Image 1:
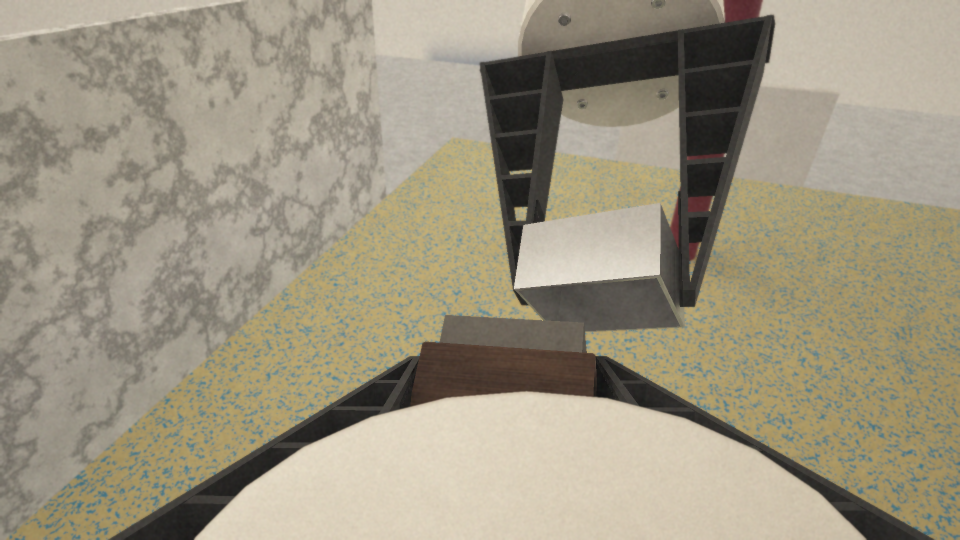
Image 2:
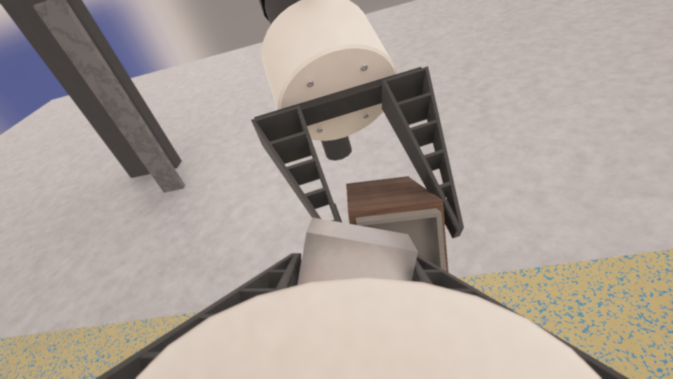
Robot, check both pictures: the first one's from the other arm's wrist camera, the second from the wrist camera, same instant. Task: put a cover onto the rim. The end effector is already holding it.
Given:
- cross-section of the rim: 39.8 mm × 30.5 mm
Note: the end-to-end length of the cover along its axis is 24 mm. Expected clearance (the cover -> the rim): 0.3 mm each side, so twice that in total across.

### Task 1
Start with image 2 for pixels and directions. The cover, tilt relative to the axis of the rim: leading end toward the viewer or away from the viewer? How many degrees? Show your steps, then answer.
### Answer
Leading end at [353, 261]
10 mm back along its center line: [353, 269]
If it were straight, that would be at [353, 269]
The difference has a component of 0.1 px away from the viewer
At about 2.29 px/mm, that's 0.1 / 2.29 = 0.0 mm
Its rear end leans asin(0.0 / 10) = 0° that way
Answer: 0 degrees

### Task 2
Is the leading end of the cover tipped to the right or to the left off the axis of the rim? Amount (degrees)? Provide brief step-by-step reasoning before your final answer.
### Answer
Leading end at [353, 261]
10 mm back along its center line: [353, 269]
If it were straight, that would be at [353, 269]
The difference has a component of 0.3 px to the left
At about 2.38 px/mm, that's 0.3 / 2.38 = 0.1 mm
Its rear end leans asin(0.1 / 10) = 1° that way, so its leading end points to the right
Answer: 1 degree right

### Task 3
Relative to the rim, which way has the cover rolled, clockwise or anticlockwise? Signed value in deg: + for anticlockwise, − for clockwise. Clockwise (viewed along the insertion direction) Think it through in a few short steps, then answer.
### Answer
Across its leading end, its midline runs from [306, 253] to [400, 269]
Matched to the rim, that would run from [306, 266] to [401, 256]
So it's rolled about 17° clockwise
Answer: -17

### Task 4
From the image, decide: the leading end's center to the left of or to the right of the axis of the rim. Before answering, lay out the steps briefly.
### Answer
Leading end at [353, 261], rim at [402, 248]
Gap along the axis ≈ 11.2 mm
Pushed straight on, it lands at [352, 253]
Its miss has a component of 48.7 px to the left
Scale that way ≈ 2.11 px/mm
Offset = 48.7 / 2.11 = 23.1 mm
Answer: left

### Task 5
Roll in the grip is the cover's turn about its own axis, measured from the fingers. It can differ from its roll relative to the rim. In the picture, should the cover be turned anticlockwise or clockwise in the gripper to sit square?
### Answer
anticlockwise

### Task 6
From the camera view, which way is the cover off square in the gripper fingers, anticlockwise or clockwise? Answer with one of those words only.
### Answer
clockwise
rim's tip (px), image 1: [519, 339]
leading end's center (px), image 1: [600, 309]
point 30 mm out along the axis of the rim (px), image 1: [530, 255]
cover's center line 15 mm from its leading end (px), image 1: [602, 266]
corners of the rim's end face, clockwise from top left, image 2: [356, 222], [441, 212], [446, 274], [363, 283]
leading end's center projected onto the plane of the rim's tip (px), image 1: [598, 343]

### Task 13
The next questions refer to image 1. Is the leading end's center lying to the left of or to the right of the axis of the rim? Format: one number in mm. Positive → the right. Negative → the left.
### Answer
23.3
